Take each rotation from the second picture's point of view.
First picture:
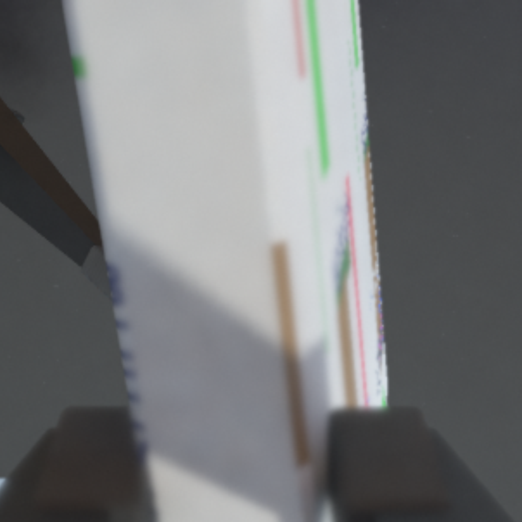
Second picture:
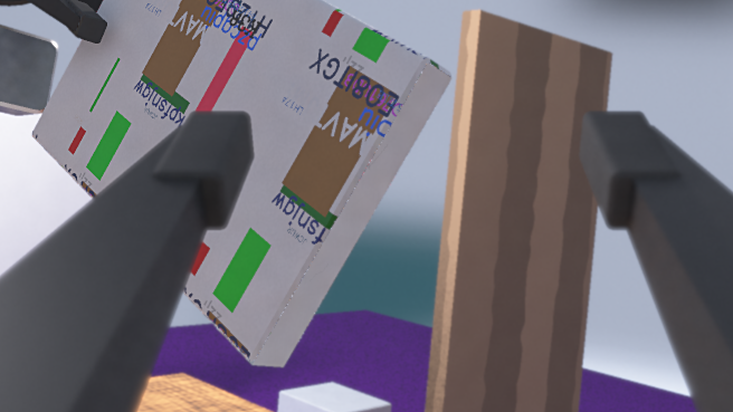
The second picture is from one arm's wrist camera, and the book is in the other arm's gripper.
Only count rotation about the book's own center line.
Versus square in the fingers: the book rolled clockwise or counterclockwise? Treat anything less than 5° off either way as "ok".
Clockwise
